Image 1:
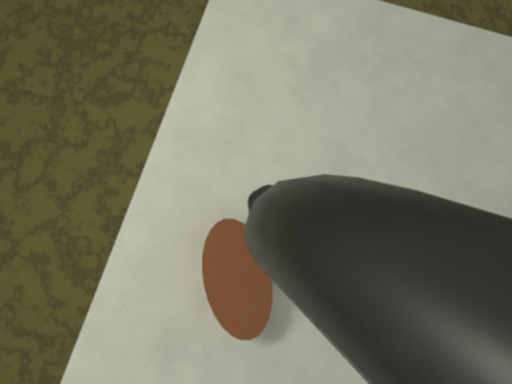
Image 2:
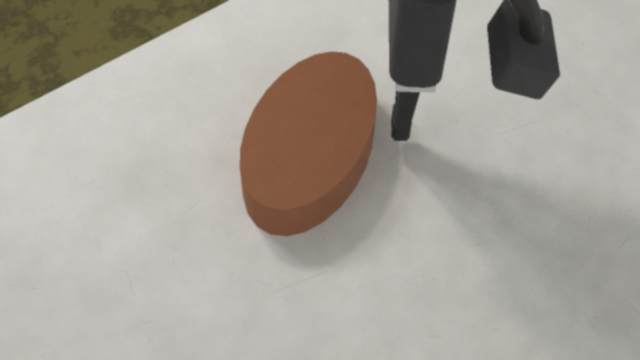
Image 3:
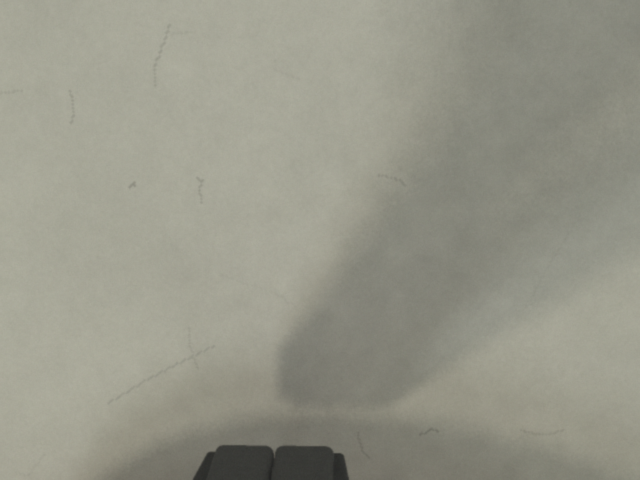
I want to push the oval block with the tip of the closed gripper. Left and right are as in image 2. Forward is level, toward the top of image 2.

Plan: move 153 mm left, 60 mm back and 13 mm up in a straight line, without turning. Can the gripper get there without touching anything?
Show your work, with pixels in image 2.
Path of the gripper's tip: (400, 129) to (168, 185)
Height above the table: 15 mm to 28 mm
After 13 mm, a finger hits the oval block at (375, 111).
Answer: No
